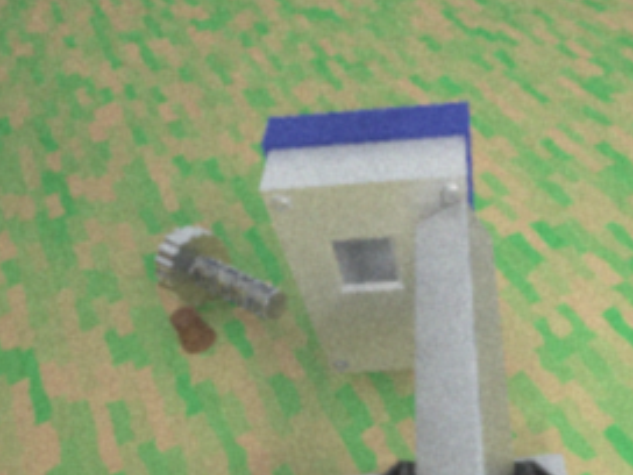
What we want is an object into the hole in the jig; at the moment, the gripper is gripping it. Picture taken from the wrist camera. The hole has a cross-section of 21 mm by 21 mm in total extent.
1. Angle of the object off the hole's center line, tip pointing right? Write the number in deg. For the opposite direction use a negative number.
-1

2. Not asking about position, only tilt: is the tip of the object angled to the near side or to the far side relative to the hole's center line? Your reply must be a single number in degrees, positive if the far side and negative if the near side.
-1

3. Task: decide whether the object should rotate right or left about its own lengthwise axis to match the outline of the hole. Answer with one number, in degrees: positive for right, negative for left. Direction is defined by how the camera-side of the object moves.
28

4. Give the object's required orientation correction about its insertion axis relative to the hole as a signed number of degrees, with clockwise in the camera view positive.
28°

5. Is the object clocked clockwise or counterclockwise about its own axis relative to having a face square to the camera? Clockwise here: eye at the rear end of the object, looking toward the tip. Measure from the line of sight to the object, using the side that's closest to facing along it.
Counterclockwise

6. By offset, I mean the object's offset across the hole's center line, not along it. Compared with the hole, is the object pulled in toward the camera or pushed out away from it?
Pulled in

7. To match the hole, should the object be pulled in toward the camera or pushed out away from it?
Pushed out

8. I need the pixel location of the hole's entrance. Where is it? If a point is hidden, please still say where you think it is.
(365, 265)

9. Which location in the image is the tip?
(454, 233)

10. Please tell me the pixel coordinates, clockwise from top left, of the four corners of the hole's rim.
(330, 245), (389, 241), (398, 285), (343, 288)

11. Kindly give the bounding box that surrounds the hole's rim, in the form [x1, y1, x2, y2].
[330, 241, 398, 288]

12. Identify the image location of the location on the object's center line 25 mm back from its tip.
(457, 286)

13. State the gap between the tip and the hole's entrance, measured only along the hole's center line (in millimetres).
2.0

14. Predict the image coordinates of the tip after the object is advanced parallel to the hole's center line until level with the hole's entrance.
(454, 229)

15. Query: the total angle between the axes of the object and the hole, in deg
1
